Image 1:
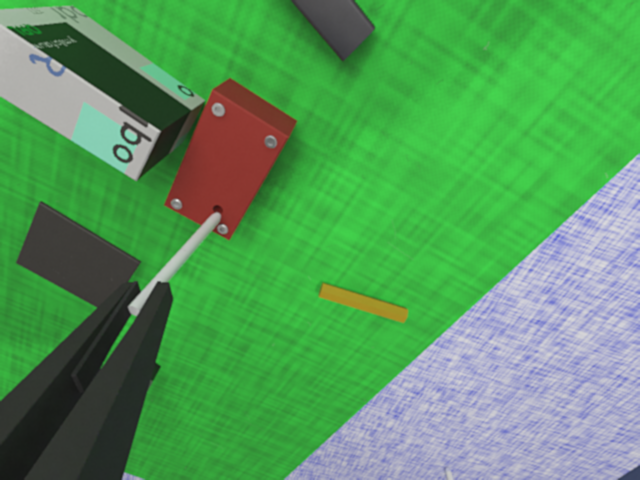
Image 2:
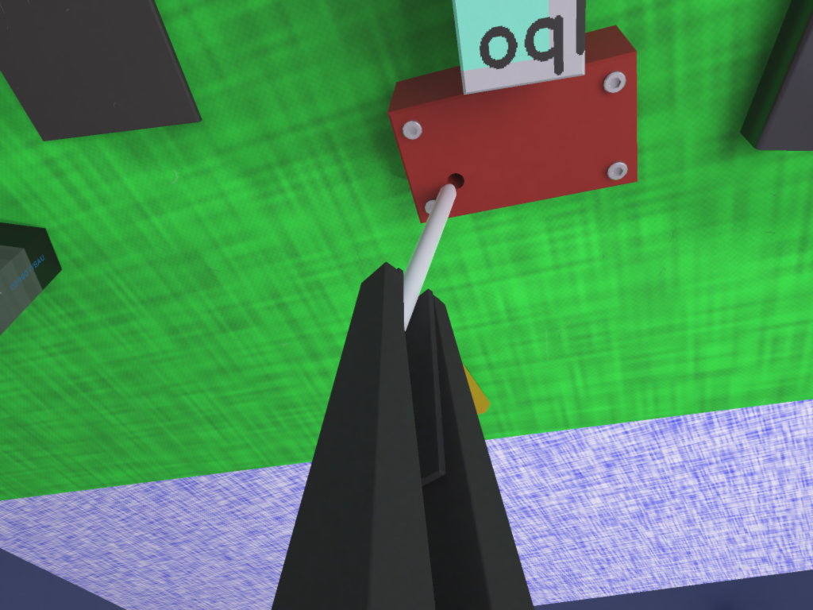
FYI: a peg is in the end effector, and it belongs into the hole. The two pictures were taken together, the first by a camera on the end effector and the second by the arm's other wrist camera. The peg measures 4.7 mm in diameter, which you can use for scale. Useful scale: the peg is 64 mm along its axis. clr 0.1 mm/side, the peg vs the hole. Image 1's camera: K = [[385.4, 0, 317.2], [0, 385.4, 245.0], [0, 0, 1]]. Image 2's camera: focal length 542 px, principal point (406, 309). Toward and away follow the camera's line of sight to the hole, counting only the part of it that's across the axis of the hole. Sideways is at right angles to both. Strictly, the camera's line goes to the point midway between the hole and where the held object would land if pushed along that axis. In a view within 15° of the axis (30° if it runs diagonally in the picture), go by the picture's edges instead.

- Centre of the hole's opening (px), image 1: (217, 209)
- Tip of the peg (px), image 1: (217, 215)
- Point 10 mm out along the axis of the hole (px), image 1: (210, 220)
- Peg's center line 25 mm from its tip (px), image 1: (190, 246)
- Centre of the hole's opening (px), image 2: (455, 181)
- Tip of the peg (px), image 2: (449, 189)
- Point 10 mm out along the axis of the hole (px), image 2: (455, 198)
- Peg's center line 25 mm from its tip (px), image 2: (432, 230)
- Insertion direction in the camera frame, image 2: [0.09, -0.65, 0.75]
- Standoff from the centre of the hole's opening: 1.3 mm
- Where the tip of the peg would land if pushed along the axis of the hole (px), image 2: (449, 187)
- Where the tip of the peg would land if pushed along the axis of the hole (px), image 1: (218, 214)

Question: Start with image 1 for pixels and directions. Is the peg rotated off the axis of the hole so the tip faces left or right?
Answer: Right

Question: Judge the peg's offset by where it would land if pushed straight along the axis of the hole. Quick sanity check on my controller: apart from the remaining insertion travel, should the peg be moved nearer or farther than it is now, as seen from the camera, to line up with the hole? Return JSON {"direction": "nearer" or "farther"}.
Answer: {"direction": "nearer"}

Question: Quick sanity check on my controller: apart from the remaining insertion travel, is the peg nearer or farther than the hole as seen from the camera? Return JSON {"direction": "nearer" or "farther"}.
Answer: {"direction": "farther"}

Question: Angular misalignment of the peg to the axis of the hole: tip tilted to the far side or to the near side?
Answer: Near side

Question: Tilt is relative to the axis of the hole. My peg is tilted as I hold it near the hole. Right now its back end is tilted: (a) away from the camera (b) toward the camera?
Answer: a

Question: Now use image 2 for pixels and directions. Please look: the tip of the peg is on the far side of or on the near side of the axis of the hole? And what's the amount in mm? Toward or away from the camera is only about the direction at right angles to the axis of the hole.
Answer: 1.8 mm to the far side

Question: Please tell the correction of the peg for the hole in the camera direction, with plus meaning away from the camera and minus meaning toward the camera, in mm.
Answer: -1.8 mm

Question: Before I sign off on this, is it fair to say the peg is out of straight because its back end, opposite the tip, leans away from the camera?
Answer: No

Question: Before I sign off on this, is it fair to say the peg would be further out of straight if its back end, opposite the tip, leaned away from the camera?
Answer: No
